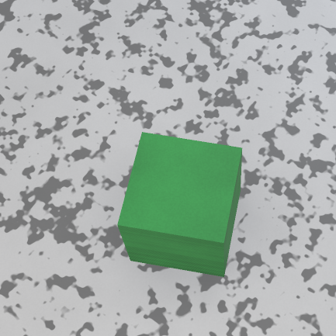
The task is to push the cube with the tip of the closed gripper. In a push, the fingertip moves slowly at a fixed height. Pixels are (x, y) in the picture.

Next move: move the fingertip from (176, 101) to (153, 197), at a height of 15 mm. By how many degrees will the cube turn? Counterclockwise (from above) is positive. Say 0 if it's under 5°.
40
